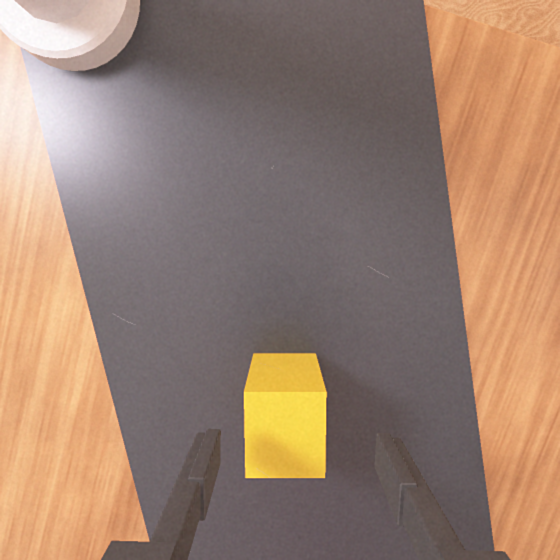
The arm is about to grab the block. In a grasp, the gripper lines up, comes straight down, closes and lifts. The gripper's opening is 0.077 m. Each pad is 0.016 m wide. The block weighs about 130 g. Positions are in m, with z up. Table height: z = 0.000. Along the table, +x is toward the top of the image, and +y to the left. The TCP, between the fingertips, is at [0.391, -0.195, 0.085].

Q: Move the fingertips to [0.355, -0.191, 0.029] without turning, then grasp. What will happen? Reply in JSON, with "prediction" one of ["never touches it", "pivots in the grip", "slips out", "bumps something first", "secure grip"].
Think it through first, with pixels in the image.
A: Open fingertips: [230, 446] and [345, 449]
Their height above the table: 0.029 m
Way in: clear.
The fingers overlap it by 0.035 m from their tips.
Width at the pads: 0.045 m
Once gripped, the pads press on it head-on.
Weight: about 130 g
Center of mass: [284, 408], 0.025 m horizontally from the middle of where it's gripped
The pads can hold that.
Answer: {"prediction": "secure grip"}
